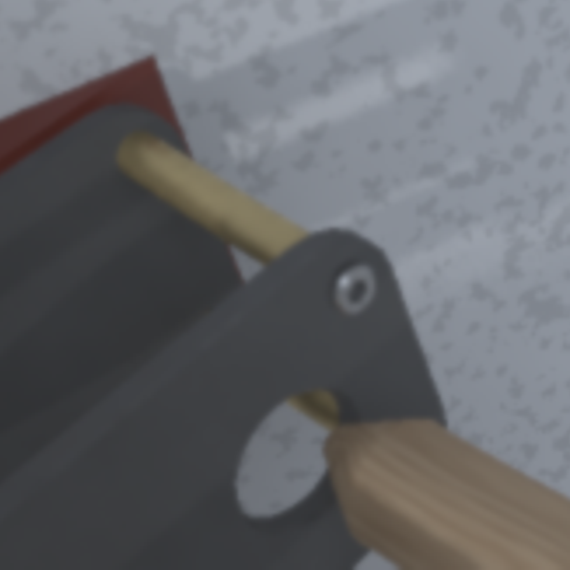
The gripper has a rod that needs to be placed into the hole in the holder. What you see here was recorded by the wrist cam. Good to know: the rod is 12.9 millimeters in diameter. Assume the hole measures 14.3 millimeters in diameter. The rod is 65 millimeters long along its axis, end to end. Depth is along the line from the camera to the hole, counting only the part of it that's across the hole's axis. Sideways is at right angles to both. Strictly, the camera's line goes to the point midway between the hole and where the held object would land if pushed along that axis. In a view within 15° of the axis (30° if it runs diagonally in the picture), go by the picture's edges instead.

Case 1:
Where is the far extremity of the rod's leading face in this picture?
(347, 450)

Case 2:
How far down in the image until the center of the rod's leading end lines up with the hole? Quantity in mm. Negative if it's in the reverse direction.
3

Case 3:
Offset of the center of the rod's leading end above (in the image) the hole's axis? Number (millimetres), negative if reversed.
3

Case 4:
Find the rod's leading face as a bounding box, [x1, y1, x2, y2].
[322, 425, 351, 461]

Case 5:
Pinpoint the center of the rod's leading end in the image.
(337, 443)

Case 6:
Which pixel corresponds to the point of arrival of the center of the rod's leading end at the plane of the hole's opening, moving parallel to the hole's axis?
(327, 437)

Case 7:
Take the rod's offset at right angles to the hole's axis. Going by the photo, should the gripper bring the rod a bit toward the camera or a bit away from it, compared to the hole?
A bit toward the camera, 1 mm.

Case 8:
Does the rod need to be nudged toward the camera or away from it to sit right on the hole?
Toward it

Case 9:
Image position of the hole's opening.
(301, 462)

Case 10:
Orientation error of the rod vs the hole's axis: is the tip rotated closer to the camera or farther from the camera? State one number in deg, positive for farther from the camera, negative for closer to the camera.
0

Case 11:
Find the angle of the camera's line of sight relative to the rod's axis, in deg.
54°
